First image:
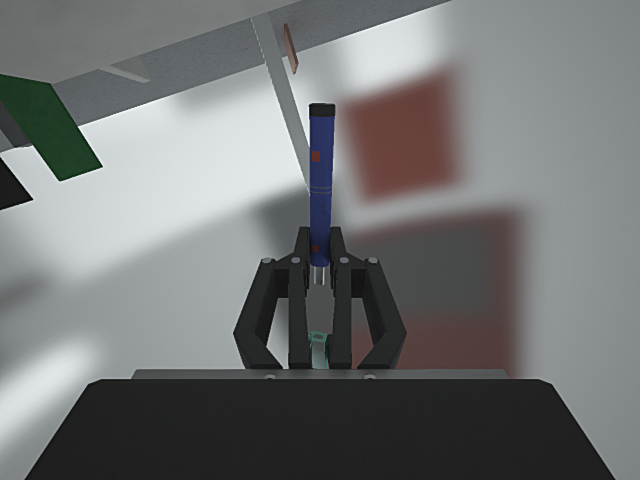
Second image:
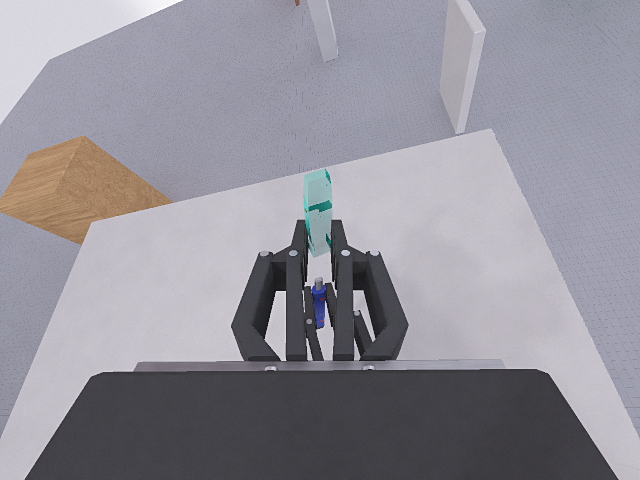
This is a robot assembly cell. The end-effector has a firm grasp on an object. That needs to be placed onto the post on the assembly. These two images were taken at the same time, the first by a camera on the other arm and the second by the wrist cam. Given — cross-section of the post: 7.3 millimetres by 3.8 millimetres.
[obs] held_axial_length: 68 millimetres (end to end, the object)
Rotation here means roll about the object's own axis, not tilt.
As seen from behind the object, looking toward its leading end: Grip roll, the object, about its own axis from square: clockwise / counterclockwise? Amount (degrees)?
24° counterclockwise
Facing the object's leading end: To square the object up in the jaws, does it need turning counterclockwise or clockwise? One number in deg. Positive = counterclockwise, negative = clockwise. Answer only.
24
